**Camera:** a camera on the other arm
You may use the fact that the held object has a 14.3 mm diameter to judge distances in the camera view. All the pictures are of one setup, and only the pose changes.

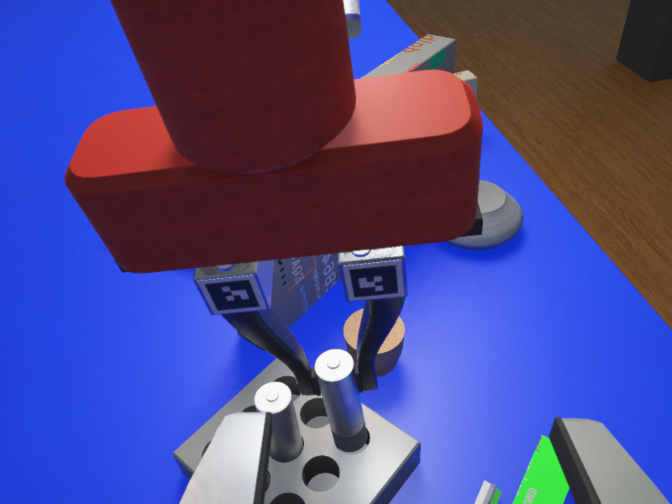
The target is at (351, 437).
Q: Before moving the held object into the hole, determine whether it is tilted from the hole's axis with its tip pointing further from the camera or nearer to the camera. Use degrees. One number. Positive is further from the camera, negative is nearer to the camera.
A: 0

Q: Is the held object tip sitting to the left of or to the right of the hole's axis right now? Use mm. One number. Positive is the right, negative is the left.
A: -0.5

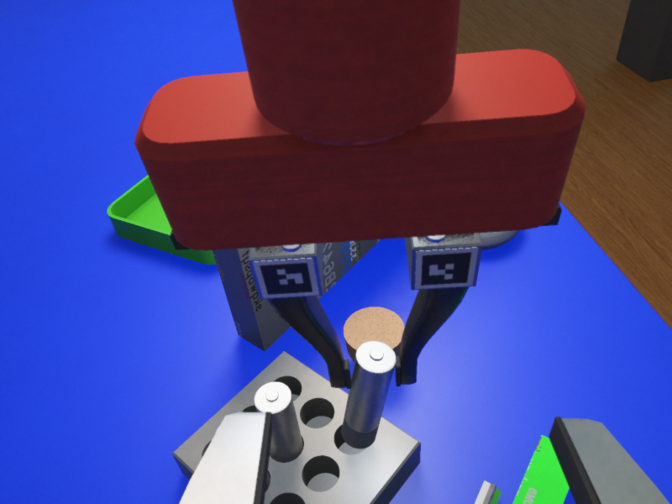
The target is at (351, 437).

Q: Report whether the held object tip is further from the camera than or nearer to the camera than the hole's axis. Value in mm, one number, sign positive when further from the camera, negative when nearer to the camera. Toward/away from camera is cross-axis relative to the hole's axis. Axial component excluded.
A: -2.5

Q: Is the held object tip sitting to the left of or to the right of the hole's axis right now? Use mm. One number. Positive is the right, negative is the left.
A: 3.0

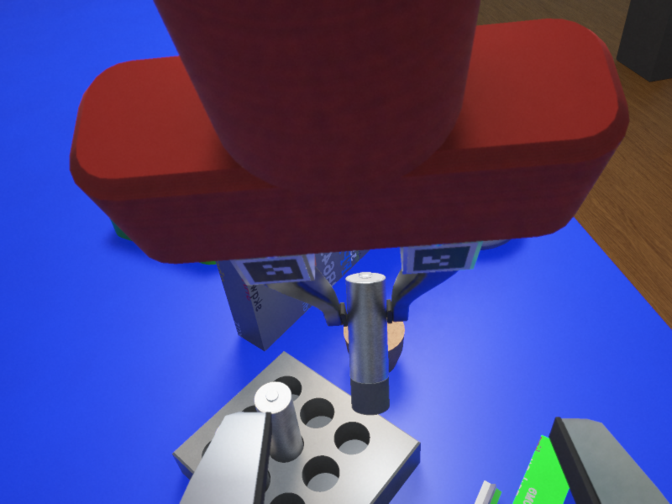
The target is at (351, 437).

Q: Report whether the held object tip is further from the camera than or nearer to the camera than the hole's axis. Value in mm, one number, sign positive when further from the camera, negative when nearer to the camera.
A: -6.9

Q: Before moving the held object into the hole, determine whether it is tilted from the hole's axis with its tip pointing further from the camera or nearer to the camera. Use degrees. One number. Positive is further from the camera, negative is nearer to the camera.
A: -30

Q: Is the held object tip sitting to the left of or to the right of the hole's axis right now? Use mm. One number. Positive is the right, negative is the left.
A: 8.6

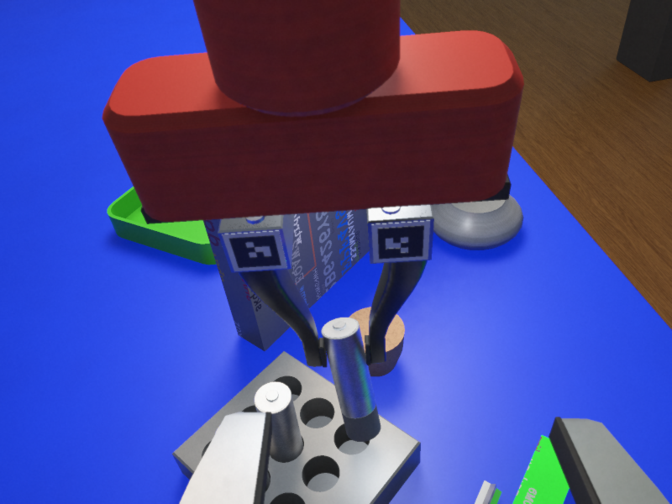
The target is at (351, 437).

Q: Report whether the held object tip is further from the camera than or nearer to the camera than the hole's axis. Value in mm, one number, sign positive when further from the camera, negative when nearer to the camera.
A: -2.3

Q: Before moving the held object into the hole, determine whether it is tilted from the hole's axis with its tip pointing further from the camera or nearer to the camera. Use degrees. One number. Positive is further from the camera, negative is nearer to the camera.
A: -16

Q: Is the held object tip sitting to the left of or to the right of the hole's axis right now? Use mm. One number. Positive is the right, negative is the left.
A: 5.2

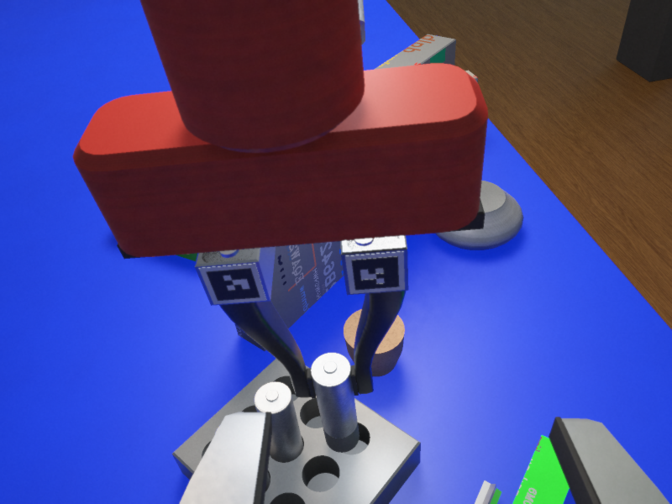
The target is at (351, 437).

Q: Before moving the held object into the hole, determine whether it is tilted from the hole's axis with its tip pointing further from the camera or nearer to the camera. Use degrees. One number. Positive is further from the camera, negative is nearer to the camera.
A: 3

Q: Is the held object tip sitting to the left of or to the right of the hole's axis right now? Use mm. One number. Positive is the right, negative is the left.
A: -3.9

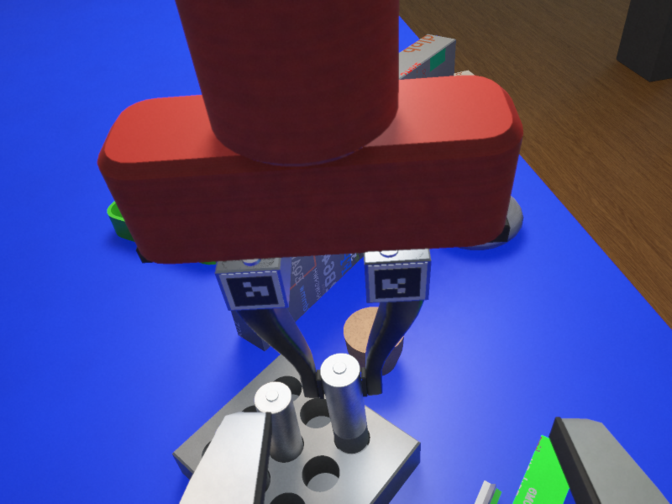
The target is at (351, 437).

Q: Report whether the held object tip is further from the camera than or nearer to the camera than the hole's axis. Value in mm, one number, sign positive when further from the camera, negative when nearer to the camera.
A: -0.4

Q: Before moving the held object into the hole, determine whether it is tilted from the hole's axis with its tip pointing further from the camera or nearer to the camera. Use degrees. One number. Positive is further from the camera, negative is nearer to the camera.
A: 2

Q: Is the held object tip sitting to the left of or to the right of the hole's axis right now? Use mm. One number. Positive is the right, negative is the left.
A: 0.0

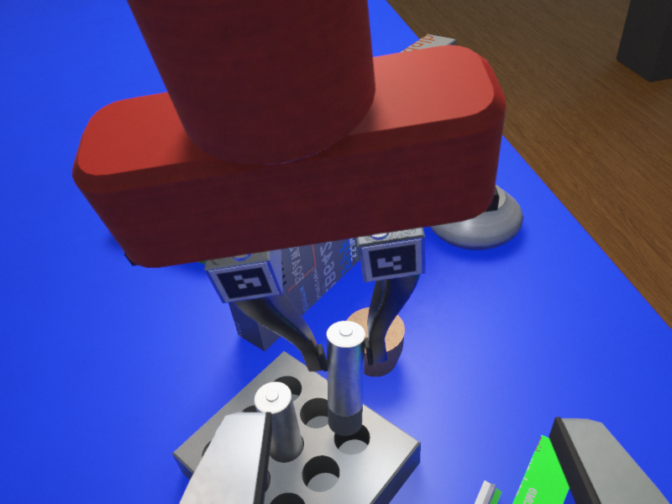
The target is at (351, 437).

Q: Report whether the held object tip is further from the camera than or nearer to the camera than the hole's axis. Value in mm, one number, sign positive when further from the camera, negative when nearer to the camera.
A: 3.6

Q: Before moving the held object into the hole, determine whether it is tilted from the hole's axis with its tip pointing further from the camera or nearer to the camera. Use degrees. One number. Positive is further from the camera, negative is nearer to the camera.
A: -6

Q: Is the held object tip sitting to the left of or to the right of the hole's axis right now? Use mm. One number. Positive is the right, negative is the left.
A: -2.0

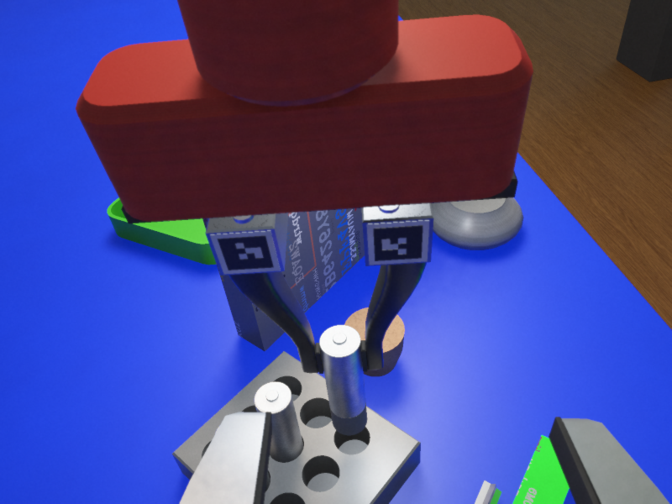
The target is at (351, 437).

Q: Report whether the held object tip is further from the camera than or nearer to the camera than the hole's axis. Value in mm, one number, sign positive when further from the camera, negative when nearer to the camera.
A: 0.0

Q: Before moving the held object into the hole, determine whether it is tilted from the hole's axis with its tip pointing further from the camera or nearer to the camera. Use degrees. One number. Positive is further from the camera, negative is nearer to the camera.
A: 0

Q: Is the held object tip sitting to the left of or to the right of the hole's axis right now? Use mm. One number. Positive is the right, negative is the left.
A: 0.0
